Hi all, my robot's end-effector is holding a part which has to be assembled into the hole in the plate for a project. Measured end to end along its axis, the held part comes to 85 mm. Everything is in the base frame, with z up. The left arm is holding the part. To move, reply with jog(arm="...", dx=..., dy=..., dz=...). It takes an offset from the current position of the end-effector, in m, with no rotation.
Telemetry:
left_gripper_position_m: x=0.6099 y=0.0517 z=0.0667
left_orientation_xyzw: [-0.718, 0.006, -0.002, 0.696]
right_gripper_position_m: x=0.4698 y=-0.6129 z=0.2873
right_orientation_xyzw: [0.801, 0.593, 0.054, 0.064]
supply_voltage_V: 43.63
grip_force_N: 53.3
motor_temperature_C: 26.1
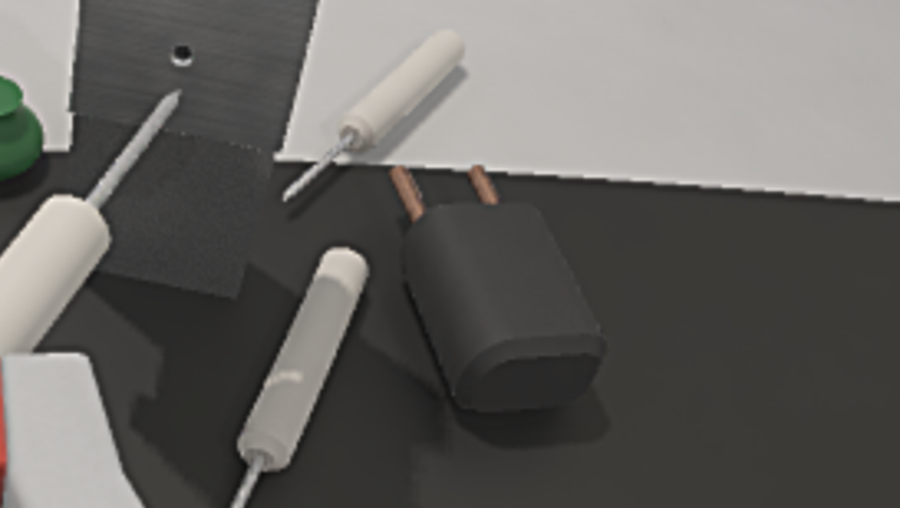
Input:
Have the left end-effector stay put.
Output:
jog(arm="left", dx=0.0000, dy=0.0000, dz=0.0000)
